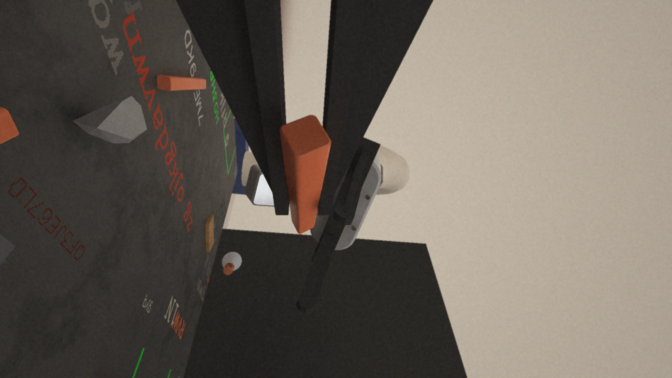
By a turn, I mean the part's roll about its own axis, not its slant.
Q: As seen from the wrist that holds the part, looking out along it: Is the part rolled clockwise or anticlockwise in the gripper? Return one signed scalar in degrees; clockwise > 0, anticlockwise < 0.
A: -27
